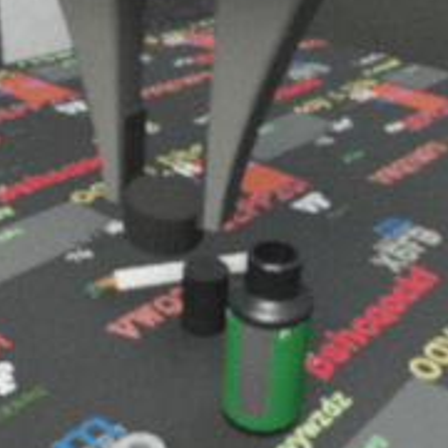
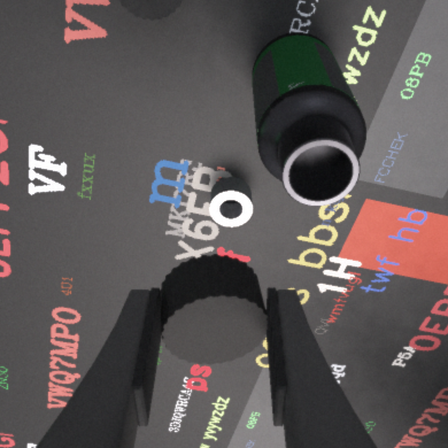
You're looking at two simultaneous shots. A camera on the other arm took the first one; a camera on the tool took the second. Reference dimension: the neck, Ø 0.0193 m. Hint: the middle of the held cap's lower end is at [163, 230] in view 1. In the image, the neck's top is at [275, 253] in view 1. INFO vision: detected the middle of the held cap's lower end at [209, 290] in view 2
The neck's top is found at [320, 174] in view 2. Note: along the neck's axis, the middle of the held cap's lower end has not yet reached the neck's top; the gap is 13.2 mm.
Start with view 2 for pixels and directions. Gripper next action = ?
Swing the held cap's rear end 7.8° left and 4.7° to the near side, pivoting on its leading end. Move the held cap 30 mm right and 24 mm to the near side. Then guide it straight on.
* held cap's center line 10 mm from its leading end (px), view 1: [166, 204]
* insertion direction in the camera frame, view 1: [-0.05, 0.89, 0.45]
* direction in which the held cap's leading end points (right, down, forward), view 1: [-0.15, 0.82, 0.55]
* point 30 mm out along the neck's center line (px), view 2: [341, 251]
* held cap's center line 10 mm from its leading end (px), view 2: [214, 320]
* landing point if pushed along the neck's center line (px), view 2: [211, 257]
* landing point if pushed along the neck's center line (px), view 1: [162, 266]
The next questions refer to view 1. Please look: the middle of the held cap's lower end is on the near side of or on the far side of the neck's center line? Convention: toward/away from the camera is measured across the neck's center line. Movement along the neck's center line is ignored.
near side
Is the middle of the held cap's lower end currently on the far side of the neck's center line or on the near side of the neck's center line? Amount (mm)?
near side, 12 mm
